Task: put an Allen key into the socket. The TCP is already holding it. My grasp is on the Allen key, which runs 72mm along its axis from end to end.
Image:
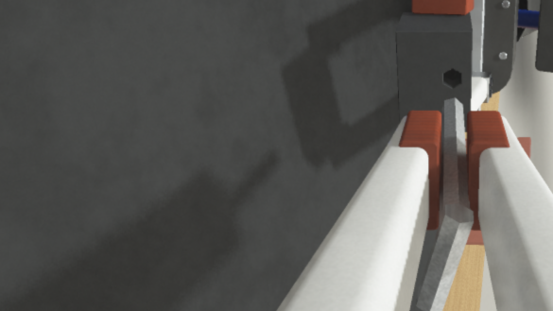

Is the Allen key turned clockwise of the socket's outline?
Yes.

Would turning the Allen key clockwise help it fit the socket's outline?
No.

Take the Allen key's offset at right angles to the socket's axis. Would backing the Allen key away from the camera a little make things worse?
Yes

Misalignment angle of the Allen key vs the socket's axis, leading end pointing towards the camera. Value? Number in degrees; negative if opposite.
1

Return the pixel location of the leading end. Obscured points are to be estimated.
[452, 106]

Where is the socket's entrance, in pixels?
[452, 78]

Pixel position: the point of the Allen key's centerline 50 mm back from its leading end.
[453, 183]

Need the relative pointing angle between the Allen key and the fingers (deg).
7°

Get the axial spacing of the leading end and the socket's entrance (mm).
23 mm

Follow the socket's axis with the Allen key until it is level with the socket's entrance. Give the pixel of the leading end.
[452, 84]

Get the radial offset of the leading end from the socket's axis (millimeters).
2 mm
